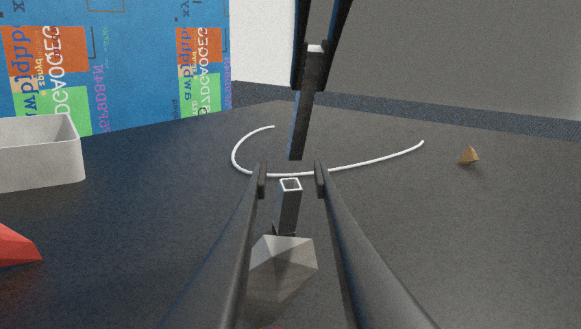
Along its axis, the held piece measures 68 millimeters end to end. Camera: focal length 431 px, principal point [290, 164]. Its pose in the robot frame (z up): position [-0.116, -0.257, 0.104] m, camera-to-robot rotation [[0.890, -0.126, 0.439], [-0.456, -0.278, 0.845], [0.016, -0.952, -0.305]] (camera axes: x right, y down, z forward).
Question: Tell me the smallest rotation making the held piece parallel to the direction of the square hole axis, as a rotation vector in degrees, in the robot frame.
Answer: [0, -1, -1]
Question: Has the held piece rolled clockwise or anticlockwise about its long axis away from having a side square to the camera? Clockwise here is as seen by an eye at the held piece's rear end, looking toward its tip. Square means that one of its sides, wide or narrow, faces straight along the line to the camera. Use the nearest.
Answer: Anticlockwise
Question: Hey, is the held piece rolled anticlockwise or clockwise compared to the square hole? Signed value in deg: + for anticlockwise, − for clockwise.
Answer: -5
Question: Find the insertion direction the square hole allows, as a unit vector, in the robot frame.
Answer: [0.06, 0.36, -0.93]
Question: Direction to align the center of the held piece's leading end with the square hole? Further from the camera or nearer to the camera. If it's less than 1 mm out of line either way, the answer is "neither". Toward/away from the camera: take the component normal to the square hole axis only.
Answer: Nearer
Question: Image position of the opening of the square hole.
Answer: [290, 183]
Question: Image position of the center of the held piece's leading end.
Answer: [293, 156]
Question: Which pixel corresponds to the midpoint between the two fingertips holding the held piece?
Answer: [306, 88]
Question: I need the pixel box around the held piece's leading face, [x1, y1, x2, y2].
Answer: [285, 152, 302, 160]
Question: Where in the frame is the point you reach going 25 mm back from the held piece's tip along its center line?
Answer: [300, 120]
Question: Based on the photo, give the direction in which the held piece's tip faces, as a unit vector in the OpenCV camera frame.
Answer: [-0.14, 0.78, 0.61]
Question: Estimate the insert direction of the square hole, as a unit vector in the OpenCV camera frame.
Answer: [-0.12, 0.78, 0.61]
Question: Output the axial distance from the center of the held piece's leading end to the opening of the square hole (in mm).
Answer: 20.1
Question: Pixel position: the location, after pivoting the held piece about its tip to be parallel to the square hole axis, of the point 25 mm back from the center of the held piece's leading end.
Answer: [299, 120]
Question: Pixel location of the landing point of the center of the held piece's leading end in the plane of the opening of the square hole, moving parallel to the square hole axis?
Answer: [289, 182]
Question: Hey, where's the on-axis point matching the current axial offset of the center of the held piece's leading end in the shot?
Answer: [294, 158]
